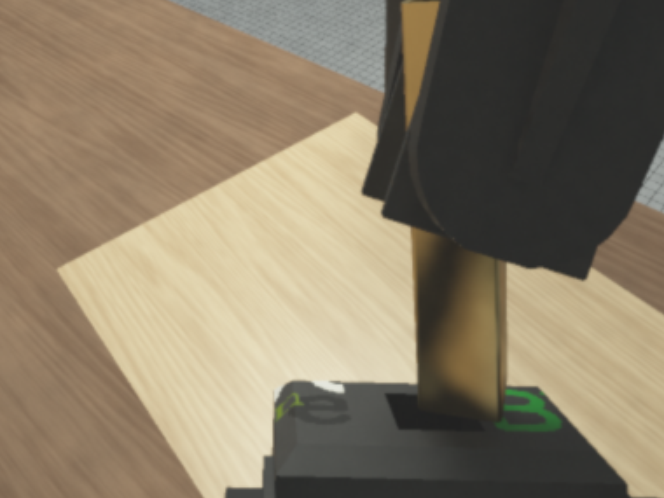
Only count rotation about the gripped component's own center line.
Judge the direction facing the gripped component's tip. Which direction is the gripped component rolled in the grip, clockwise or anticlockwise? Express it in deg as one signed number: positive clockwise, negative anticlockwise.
-23
